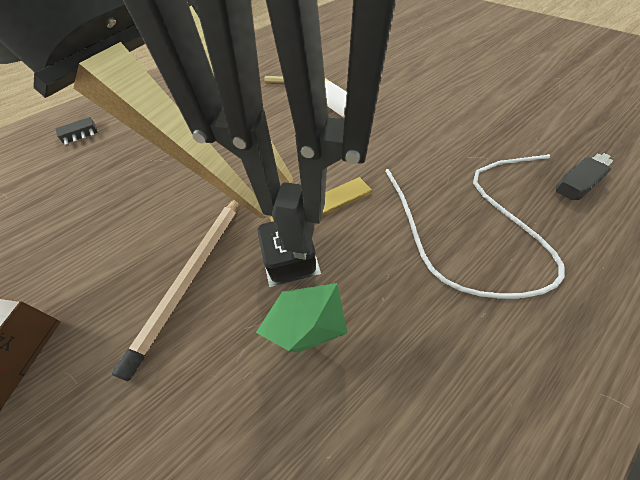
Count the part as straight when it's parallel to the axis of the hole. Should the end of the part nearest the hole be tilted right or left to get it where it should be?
left

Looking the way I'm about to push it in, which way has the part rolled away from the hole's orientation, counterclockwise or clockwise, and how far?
Clockwise, 28°.

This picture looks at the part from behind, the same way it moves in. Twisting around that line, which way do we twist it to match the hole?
Counterclockwise.

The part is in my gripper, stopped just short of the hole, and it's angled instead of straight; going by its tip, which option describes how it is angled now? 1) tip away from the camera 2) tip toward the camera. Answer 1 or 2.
2

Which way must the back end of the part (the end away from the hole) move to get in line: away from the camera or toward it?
Toward it

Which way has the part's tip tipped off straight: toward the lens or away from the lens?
Toward the lens, by 2°.

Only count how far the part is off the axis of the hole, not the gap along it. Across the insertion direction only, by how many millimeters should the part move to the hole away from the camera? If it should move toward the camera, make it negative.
+9 mm

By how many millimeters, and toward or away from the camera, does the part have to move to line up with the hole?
9 mm away from the camera.

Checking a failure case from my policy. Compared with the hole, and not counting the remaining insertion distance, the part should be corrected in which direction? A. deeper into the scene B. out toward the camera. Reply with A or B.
A

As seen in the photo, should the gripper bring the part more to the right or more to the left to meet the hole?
It should bring it more to the left.
